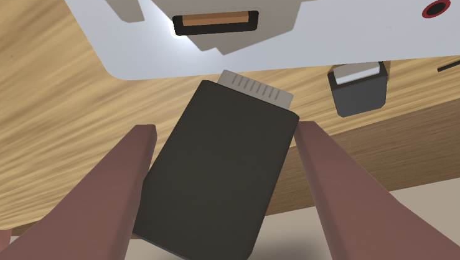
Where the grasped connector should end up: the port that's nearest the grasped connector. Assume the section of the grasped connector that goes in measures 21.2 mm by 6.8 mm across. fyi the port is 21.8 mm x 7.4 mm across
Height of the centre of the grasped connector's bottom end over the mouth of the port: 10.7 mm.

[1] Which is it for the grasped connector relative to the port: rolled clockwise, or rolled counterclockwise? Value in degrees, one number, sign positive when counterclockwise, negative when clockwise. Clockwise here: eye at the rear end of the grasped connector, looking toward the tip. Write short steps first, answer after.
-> Across its tip, its midline runs from [223, 75] to [291, 100]
Matched to the port, that would run from [223, 76] to [292, 100]
So it's rolled about 1° clockwise
Answer: -1
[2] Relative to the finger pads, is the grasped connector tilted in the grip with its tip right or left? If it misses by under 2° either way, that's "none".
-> Right
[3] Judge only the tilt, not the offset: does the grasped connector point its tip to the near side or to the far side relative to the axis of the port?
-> Far side
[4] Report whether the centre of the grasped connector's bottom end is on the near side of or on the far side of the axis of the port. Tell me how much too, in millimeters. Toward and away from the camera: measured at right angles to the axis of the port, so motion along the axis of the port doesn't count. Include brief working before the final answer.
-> Tip at [257, 87], port at [216, 23]
Gap along the axis ≈ 10.7 mm
Pushed straight in, it lands at [252, 58]
Its miss has a component of 39.2 px to the far side
Scale that way ≈ 2.31 px/mm
Offset = 39.2 / 2.31 = 17.0 mm
Answer: 17.0 mm to the far side
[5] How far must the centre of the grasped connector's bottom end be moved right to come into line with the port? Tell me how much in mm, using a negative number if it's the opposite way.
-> -8.6
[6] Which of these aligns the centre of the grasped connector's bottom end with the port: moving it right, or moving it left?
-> Left
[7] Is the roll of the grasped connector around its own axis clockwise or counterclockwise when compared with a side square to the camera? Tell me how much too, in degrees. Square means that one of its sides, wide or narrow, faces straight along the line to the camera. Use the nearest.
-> 8° counterclockwise
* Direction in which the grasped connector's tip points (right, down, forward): [0.38, -0.79, 0.48]
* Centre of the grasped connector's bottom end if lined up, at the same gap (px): [219, 56]
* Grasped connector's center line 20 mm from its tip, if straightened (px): [267, 152]
